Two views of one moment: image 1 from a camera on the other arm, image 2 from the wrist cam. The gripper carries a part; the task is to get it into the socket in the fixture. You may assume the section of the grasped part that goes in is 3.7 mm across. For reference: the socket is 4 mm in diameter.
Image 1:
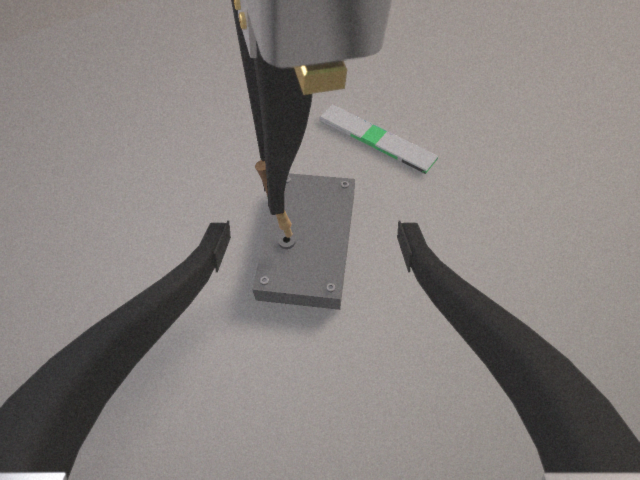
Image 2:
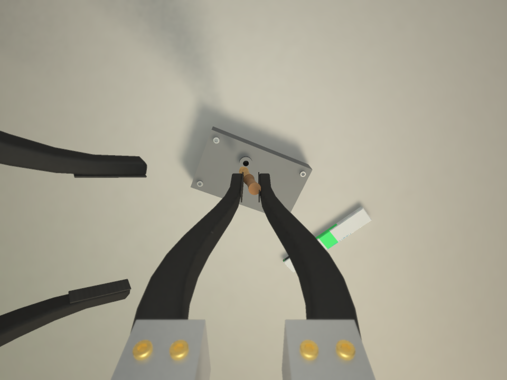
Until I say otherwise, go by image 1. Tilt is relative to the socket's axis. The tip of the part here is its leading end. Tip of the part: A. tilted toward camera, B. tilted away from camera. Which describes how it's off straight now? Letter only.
A
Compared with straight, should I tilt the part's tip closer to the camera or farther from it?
Farther from the camera.
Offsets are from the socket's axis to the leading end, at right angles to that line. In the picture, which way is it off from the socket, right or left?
right
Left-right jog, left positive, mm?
2 mm
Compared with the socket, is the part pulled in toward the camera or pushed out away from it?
Pulled in
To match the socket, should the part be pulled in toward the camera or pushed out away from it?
Pushed out
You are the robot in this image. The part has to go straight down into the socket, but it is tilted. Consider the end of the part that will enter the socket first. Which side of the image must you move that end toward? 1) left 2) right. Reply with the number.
1
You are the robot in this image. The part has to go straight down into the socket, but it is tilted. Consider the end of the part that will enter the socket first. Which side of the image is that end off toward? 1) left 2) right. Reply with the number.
2
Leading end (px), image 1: (288, 234)
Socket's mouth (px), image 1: (286, 239)
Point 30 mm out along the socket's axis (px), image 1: (281, 206)
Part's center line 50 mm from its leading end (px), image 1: (263, 168)
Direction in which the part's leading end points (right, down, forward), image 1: [0.18, 0.58, 0.80]
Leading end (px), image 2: (242, 169)
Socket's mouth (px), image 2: (245, 163)
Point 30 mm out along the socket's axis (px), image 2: (247, 178)
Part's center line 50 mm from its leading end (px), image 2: (254, 187)
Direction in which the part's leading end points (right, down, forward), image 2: [-0.16, -0.24, 0.96]
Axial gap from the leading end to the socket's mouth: 8 mm
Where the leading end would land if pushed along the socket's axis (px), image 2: (242, 165)
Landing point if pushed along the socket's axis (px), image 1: (290, 243)
